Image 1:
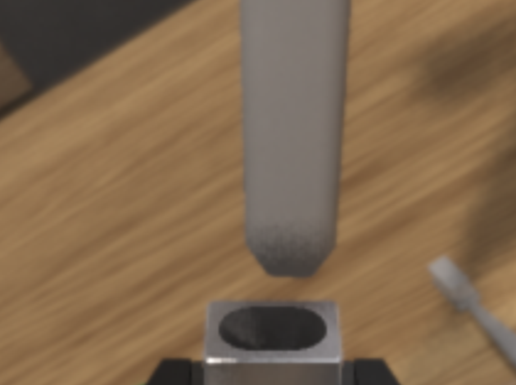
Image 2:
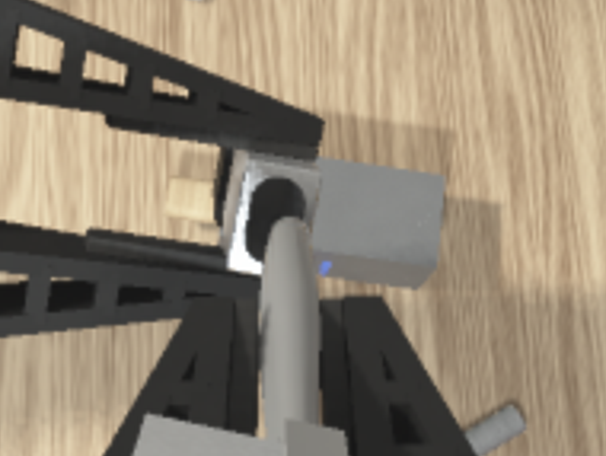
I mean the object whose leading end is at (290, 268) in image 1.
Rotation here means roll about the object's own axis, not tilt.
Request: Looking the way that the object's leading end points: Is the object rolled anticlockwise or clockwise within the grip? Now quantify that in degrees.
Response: Clockwise, 13°
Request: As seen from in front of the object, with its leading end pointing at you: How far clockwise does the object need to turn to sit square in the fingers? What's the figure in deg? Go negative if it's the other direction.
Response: 13
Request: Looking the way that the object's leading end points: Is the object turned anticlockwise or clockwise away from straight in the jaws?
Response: Clockwise
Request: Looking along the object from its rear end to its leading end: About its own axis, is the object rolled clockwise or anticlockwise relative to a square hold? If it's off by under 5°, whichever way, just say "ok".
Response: Clockwise
